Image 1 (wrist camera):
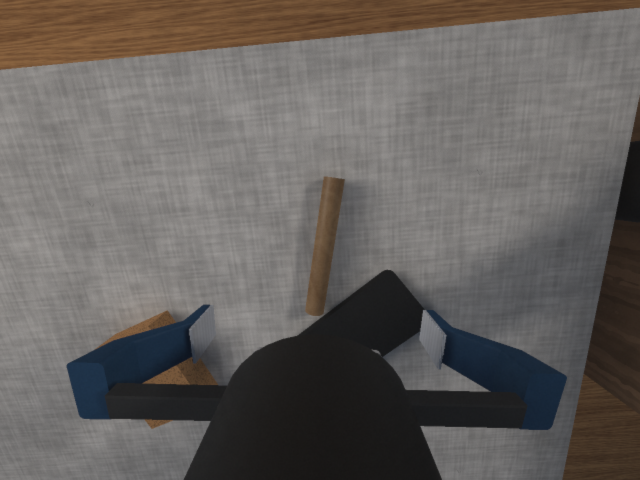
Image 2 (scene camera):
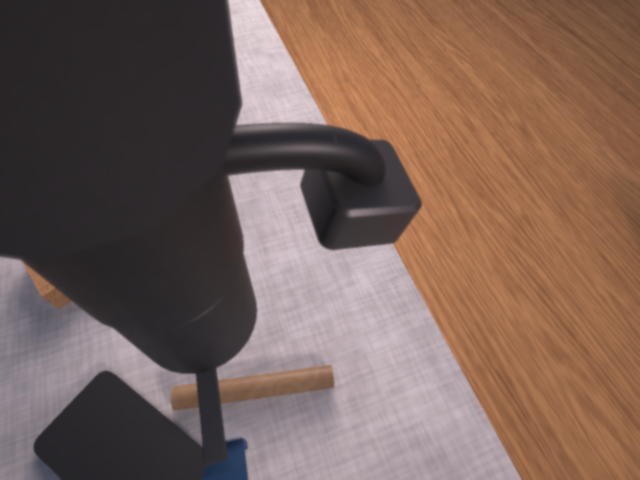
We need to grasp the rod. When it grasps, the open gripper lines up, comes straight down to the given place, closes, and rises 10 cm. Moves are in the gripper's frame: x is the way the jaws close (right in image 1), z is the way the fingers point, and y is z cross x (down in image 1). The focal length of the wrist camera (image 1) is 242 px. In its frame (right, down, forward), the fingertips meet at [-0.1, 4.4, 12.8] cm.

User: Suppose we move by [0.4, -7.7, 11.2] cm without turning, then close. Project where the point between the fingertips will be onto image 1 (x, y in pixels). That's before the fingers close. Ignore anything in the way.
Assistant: [325, 176]

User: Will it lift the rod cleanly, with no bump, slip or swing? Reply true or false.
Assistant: true

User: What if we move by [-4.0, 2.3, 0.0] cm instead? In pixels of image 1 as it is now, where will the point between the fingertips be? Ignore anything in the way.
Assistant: [245, 357]

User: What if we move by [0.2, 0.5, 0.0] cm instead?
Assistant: [321, 331]
